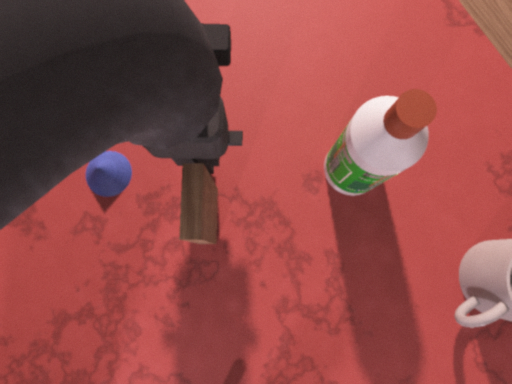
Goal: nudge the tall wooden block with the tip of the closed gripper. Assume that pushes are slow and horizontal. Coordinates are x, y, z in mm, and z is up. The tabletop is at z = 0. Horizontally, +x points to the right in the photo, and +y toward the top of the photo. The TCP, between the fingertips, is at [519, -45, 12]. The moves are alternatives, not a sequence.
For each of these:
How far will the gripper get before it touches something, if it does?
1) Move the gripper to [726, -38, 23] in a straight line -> About 90 mm
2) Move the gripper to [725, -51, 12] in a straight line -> About 90 mm
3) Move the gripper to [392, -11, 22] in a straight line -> All the way
